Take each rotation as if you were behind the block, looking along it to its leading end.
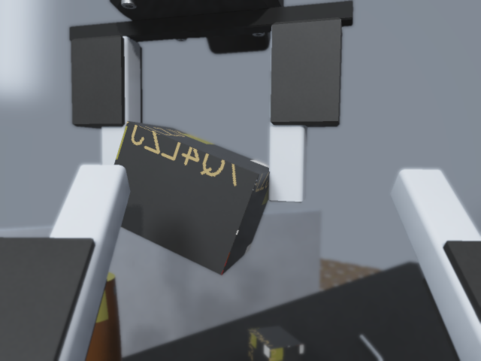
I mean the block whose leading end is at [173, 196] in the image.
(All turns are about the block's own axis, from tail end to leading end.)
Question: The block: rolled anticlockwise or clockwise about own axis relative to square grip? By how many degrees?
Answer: 20° anticlockwise

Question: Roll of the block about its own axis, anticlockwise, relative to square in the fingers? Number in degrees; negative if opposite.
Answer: 20
